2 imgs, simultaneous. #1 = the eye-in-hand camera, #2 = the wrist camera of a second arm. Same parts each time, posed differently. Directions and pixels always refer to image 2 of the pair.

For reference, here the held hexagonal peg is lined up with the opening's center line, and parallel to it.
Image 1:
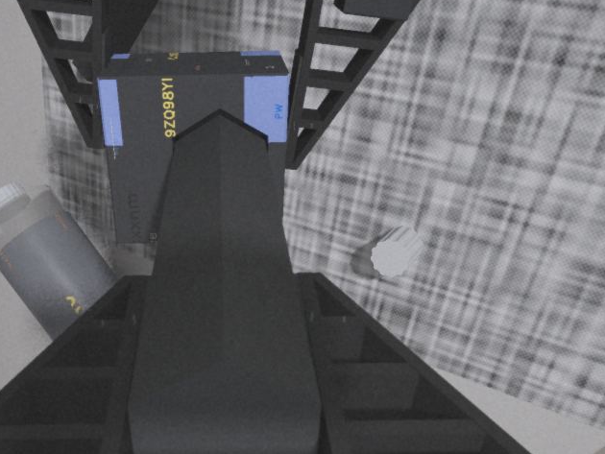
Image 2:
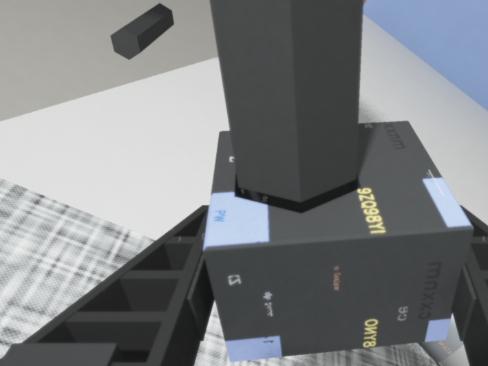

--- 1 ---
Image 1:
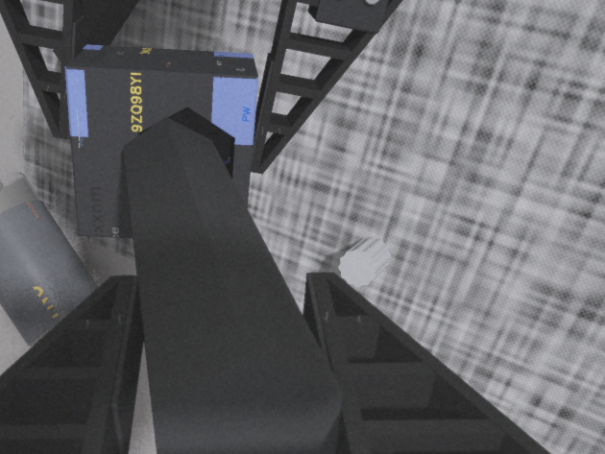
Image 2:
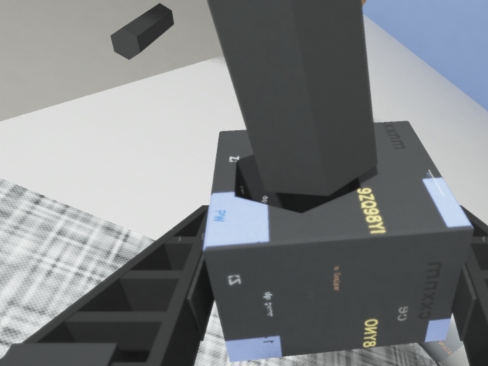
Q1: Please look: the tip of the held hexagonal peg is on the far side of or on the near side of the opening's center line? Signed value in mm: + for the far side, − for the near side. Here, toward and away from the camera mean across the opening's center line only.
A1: 1
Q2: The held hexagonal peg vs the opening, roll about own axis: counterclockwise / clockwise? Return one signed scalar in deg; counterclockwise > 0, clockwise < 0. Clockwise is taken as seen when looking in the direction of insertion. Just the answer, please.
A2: 4
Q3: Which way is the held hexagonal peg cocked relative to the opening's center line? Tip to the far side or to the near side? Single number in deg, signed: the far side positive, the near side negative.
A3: 1
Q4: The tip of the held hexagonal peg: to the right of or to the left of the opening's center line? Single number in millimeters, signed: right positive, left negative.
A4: 4
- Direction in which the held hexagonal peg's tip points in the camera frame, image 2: [0.15, 0.73, 0.66]

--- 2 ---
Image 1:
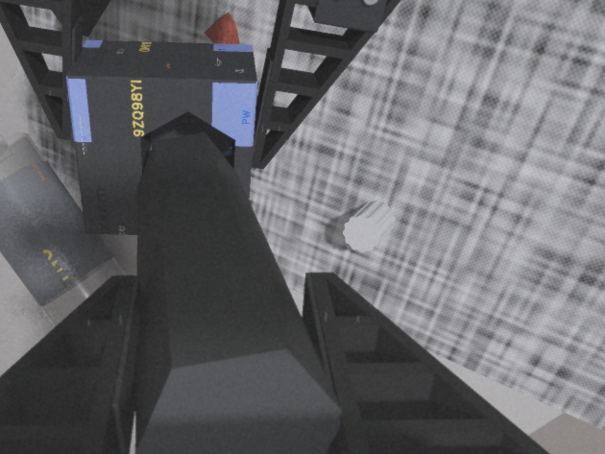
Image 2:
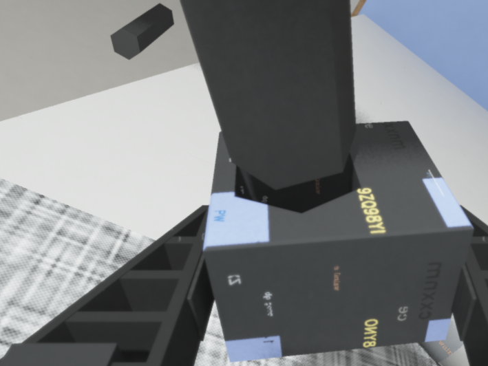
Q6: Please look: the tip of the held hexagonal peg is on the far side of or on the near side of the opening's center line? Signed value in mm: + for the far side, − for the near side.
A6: 2
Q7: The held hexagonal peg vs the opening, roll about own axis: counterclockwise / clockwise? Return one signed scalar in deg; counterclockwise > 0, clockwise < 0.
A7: -21
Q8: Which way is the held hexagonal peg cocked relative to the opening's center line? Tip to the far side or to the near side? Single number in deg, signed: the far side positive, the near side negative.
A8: 9
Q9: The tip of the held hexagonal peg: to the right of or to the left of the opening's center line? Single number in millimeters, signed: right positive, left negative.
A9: 0
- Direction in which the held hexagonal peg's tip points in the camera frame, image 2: [0.08, 0.64, 0.77]

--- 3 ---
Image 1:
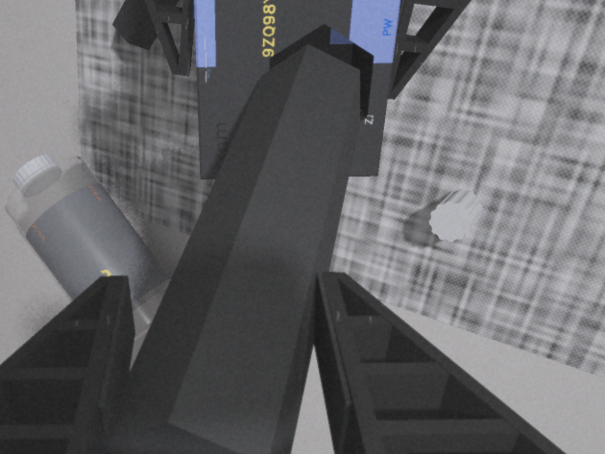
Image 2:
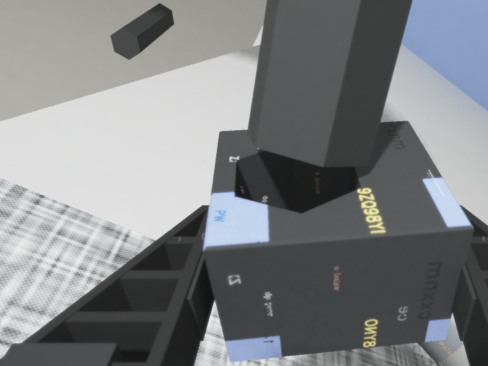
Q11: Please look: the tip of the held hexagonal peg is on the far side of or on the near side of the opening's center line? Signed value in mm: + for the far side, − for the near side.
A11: 2
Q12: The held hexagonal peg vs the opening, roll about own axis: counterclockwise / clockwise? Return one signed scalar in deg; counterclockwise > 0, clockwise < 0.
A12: 7
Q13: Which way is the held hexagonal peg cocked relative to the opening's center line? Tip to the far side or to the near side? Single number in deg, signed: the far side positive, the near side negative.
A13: -15
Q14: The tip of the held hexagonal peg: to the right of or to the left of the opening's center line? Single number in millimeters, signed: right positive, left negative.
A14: 3
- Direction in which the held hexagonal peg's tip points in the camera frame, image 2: [-0.22, 0.89, 0.39]

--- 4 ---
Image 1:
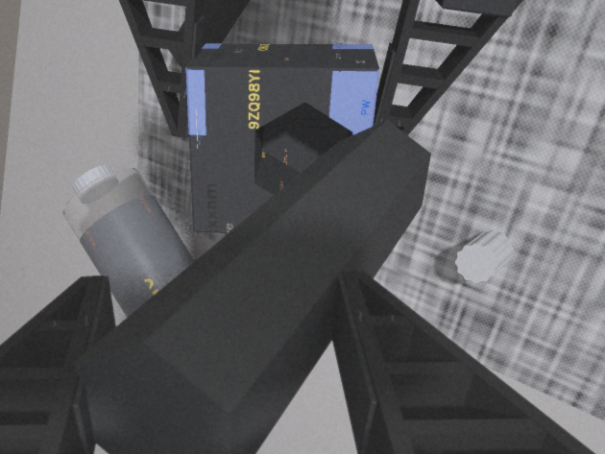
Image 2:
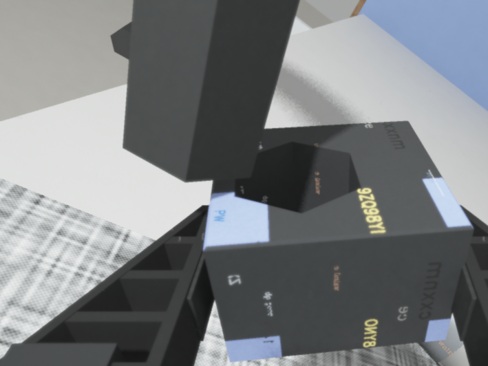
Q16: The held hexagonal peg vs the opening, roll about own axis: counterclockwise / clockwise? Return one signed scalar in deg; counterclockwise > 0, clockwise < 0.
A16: 0
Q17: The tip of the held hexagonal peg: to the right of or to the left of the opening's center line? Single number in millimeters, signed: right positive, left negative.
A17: -21
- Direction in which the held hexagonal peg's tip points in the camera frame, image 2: [-0.34, 0.74, 0.58]

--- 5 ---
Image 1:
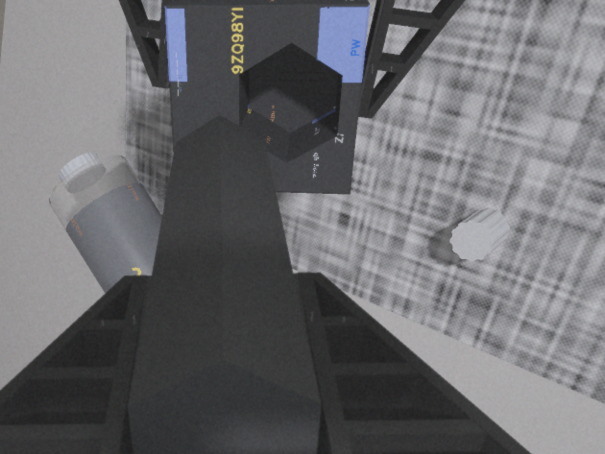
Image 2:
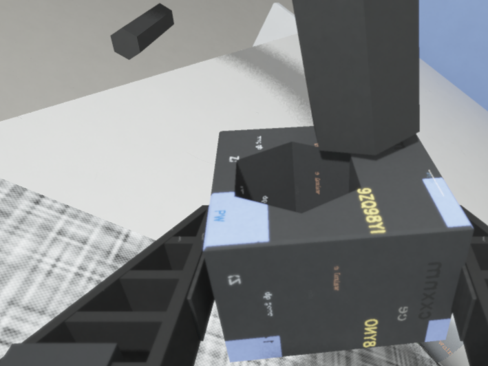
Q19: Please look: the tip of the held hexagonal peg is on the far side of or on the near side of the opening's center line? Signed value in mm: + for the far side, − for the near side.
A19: 18
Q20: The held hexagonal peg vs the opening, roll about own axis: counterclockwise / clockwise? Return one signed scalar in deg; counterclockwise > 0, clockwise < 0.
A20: 0
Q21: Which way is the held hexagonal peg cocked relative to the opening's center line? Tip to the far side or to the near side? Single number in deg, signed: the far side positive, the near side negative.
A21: 1
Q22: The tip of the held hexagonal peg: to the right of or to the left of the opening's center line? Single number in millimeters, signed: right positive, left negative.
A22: 16
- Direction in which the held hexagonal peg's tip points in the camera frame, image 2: [0.13, 0.75, 0.65]
